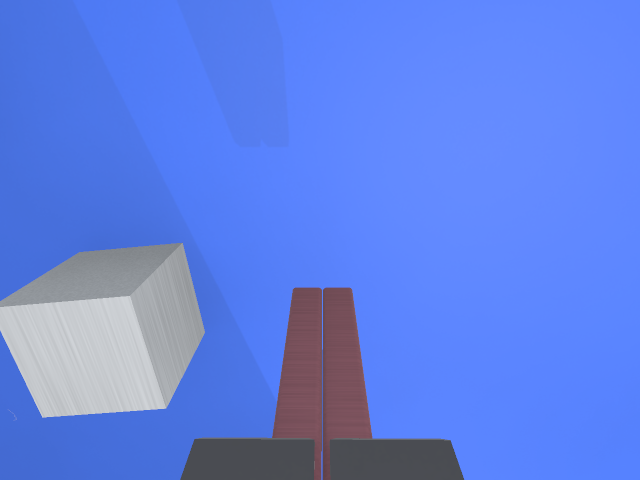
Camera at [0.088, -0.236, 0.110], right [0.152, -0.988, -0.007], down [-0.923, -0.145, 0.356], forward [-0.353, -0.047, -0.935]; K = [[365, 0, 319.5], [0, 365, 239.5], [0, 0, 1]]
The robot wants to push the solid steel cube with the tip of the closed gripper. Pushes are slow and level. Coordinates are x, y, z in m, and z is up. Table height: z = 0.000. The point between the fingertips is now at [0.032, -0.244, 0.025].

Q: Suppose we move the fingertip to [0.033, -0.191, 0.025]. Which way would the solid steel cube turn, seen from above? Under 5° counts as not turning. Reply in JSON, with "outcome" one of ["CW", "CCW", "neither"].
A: {"outcome": "CCW"}

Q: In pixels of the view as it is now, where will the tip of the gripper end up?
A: [122, 291]

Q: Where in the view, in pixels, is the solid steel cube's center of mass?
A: [118, 322]

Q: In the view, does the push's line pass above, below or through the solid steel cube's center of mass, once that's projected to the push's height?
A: Above it
